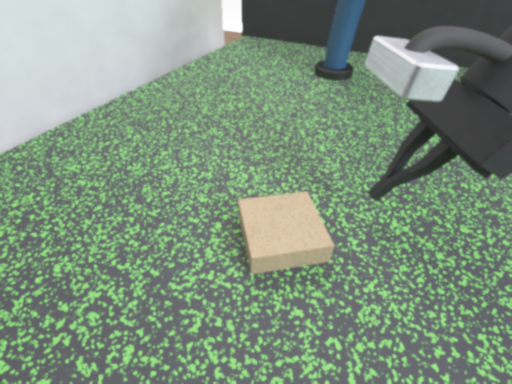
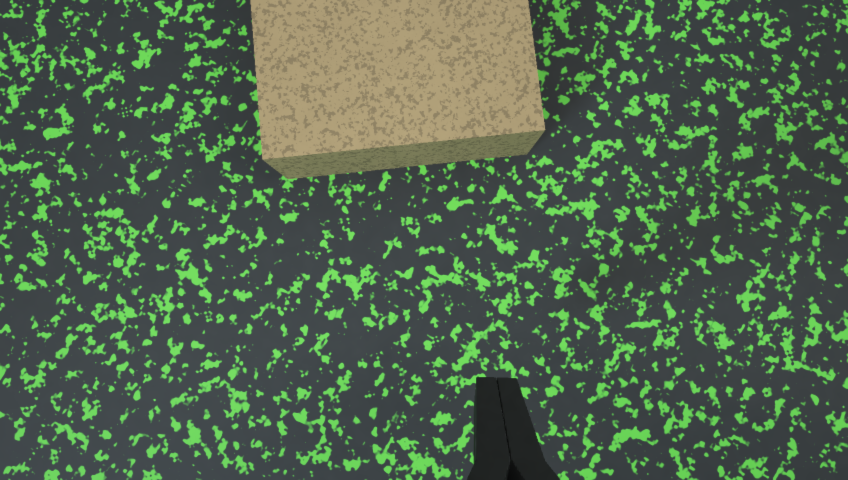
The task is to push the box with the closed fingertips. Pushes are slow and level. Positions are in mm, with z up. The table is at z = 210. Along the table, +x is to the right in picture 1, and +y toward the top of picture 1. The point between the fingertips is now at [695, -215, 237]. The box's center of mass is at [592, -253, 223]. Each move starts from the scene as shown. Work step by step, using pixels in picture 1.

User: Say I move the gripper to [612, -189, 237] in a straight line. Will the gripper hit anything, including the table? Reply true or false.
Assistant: Path of the gripper's tip: [372, 196] to [296, 180]
Height above the table: 27 mm to 27 mm
Nothing is in the way.
Answer: false

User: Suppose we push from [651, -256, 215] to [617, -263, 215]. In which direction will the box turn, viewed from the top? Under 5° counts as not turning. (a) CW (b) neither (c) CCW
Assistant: Center of mass: [281, 229]
Path: [336, 237] to [305, 241]
Looking along the push, its line passes 15 mm left of the center of mass.
Pushing on the left turns it clockwise.
Answer: a
